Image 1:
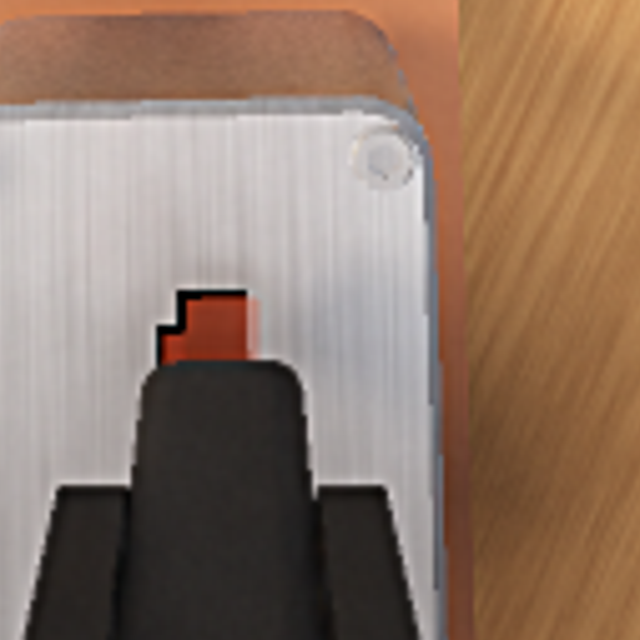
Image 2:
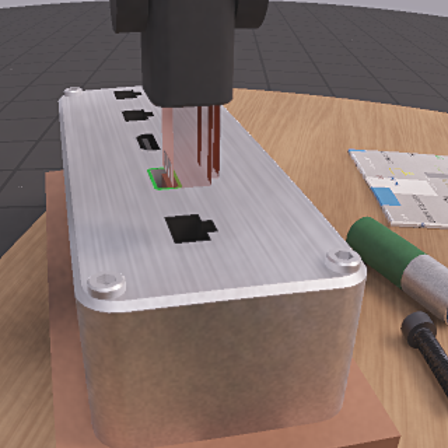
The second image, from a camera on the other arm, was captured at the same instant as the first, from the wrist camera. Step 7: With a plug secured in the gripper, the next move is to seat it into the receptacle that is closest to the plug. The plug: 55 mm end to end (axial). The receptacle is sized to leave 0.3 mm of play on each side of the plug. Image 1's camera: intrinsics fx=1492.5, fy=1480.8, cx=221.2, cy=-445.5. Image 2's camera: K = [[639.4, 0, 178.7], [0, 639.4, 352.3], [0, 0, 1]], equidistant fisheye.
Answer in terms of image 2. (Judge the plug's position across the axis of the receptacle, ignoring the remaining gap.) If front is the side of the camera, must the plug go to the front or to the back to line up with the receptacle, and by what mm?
To the back, 6.1 mm.
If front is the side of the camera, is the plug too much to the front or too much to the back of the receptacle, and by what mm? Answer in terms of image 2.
Too much to the front, 6.1 mm.
